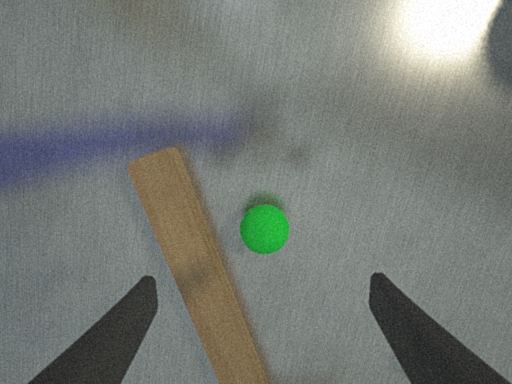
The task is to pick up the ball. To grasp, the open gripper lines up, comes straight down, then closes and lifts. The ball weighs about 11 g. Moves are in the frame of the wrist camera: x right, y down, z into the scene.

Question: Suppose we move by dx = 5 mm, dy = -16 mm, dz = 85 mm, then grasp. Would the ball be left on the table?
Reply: Yes

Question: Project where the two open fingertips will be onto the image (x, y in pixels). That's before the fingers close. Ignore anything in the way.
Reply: (207, 222) and (328, 220)

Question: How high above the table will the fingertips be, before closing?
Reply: 35 mm
